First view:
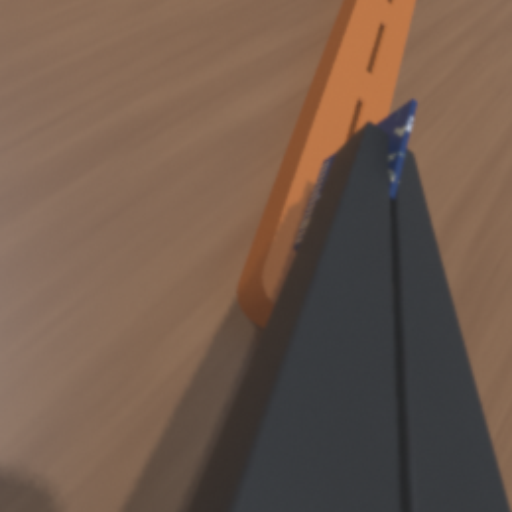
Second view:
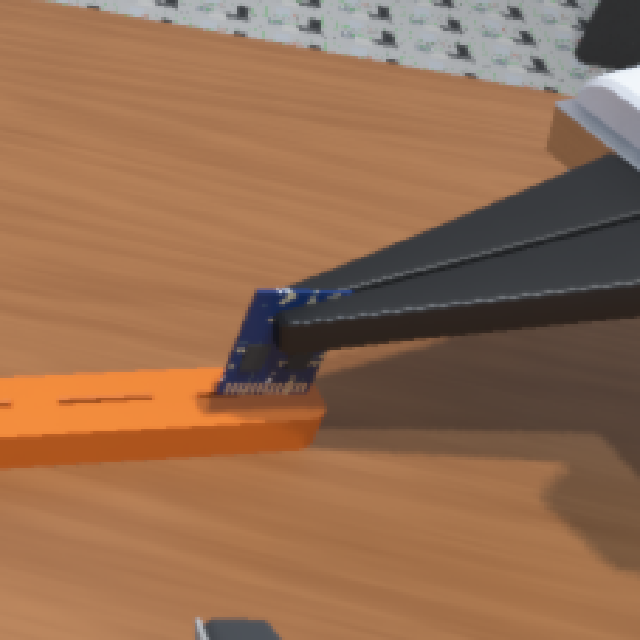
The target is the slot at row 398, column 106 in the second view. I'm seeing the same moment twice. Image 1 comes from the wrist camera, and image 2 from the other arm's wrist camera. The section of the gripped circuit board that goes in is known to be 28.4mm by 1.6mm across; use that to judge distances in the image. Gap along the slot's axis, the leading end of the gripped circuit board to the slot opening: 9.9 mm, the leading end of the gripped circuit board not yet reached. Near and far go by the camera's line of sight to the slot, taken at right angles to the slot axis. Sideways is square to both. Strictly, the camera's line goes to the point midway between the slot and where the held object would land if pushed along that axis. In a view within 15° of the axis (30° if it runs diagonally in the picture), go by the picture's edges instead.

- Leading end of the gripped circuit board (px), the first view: (310, 204)
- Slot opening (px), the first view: (352, 130)
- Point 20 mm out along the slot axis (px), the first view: (394, 99)
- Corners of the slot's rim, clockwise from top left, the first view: (359, 98), (364, 101), (345, 166), (340, 162)
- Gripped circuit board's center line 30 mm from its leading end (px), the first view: (384, 157)
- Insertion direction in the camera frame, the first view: [-0.64, 0.45, 0.63]
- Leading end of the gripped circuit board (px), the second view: (261, 391)
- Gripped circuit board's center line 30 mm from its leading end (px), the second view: (297, 311)
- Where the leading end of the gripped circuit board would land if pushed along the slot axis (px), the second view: (252, 416)
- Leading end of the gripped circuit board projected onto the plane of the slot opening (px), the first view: (289, 219)
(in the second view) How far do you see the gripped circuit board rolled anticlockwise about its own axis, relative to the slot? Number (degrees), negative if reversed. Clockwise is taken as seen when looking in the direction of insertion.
0
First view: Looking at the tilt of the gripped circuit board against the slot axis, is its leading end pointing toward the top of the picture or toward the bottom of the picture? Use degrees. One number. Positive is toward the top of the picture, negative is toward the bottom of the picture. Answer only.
1
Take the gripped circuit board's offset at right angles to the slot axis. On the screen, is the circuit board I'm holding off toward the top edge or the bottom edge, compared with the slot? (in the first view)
bottom
